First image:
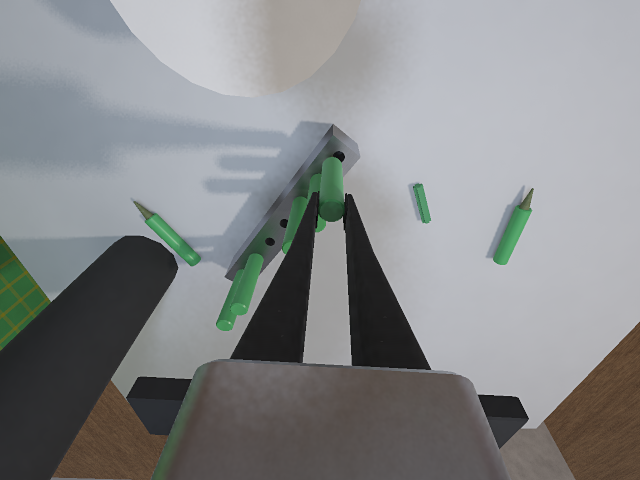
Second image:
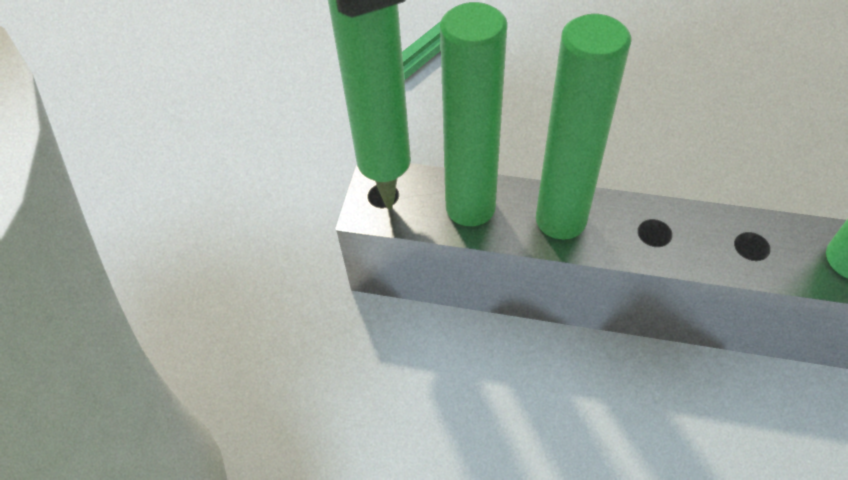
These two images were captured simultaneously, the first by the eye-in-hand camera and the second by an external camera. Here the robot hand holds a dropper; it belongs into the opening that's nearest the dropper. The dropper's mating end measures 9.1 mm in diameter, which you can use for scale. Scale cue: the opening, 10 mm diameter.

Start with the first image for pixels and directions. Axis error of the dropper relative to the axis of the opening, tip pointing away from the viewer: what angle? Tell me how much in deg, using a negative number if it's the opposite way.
0
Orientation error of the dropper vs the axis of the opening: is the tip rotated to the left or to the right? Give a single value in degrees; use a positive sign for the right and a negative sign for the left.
0
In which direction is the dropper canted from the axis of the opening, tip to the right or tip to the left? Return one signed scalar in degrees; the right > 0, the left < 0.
0
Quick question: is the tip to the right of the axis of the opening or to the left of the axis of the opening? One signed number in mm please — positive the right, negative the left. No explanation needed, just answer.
-5.2
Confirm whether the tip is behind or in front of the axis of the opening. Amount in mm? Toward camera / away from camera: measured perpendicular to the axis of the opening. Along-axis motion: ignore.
0.3 mm in front
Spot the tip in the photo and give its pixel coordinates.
x=332, y=157
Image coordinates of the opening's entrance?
x=338, y=157
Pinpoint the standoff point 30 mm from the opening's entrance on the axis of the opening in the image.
x=339, y=171
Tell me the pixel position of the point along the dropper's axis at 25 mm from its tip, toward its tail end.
x=332, y=168
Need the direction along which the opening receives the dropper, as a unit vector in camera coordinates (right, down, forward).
[0.02, -0.58, 0.81]
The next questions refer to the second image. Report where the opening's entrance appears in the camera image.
x=383, y=195
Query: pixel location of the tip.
x=389, y=207
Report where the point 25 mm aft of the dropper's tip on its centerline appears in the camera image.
x=382, y=153
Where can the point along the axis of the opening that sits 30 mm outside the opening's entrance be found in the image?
x=373, y=128
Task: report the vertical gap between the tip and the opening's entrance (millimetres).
0.2
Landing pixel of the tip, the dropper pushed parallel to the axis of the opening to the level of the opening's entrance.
x=389, y=208
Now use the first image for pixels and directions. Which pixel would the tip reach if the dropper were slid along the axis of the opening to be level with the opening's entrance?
x=332, y=156
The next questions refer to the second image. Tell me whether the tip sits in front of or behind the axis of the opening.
in front
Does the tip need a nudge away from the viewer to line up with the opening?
yes
